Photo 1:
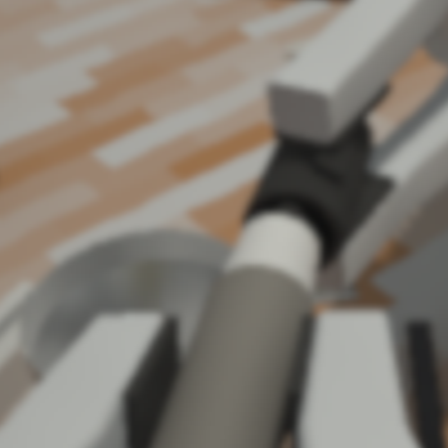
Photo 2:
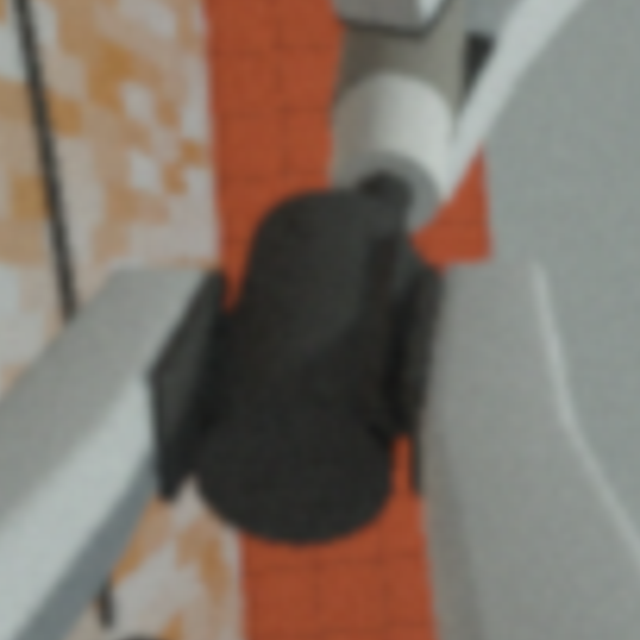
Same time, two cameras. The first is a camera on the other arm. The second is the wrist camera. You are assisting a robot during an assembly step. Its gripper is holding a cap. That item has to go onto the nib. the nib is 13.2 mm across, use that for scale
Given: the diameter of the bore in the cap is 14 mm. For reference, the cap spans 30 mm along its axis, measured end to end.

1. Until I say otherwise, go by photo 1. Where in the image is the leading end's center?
(292, 234)

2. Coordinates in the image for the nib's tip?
(289, 214)

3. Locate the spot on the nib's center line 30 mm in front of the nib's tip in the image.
(317, 117)

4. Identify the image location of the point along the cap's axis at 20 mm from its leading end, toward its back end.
(318, 166)

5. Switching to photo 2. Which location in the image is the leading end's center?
(333, 253)

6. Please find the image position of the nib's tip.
(377, 248)

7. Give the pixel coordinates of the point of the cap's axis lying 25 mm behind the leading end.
(300, 437)

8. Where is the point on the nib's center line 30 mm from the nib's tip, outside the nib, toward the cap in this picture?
(348, 489)

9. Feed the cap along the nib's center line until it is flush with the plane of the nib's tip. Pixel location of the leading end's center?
(334, 248)

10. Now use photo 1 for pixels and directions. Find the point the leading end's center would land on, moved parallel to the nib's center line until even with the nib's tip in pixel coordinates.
(291, 236)

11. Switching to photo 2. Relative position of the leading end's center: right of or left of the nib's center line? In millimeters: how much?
Left, 4.3 mm

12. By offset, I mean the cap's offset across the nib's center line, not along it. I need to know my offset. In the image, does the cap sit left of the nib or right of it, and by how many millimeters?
Left of it, 4.3 mm

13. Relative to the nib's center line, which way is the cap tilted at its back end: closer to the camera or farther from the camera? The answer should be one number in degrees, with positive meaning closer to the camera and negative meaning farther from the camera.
3.3
